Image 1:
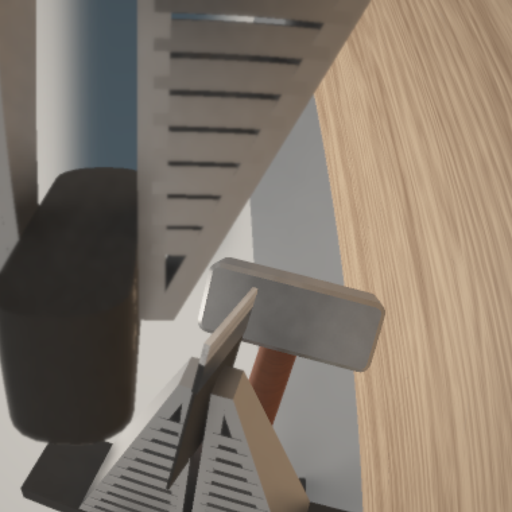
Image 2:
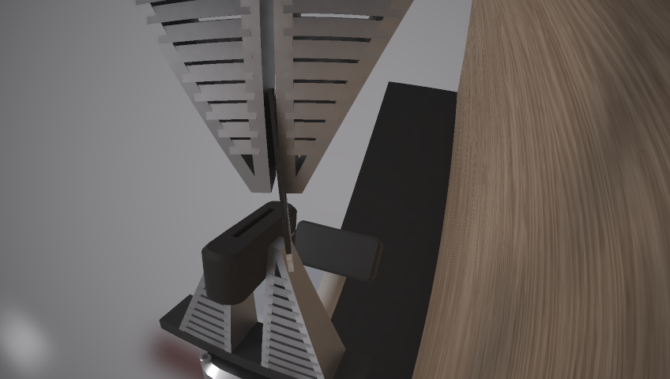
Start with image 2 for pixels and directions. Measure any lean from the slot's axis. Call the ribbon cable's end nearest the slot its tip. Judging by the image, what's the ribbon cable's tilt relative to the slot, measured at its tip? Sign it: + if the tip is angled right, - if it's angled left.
8.9°

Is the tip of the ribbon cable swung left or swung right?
It's swung right.

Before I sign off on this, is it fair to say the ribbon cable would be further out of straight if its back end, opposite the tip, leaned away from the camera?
Yes

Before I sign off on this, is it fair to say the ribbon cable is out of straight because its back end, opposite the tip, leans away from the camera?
Yes

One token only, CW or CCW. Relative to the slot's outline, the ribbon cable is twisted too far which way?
CCW

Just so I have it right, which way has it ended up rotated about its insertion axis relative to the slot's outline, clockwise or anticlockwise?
Anticlockwise

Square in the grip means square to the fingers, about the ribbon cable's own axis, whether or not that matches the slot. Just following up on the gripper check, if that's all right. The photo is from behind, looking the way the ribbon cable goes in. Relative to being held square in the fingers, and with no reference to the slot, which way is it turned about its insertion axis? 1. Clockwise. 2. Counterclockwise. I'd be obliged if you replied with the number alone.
2

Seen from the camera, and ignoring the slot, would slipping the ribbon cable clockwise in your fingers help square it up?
Yes

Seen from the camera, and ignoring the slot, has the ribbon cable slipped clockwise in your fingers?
No

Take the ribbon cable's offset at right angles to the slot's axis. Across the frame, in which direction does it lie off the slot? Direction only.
right

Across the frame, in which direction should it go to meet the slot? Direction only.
left

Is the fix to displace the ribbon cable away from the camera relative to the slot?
Yes
